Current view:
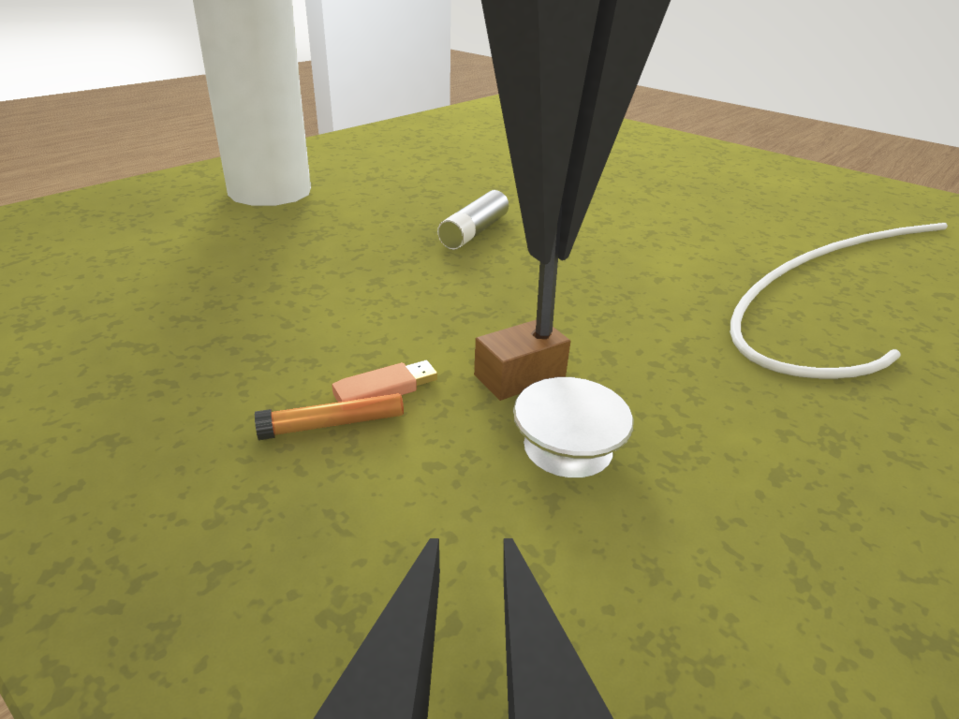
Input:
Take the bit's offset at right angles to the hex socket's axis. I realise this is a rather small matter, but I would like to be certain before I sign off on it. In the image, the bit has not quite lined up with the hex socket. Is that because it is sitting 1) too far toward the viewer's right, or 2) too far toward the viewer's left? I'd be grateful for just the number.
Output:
1
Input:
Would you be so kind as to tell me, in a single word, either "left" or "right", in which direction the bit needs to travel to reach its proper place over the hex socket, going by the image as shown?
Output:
left
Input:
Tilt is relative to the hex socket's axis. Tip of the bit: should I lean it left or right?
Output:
Left.
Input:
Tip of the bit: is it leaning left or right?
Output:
Right.
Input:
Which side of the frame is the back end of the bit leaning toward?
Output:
Left
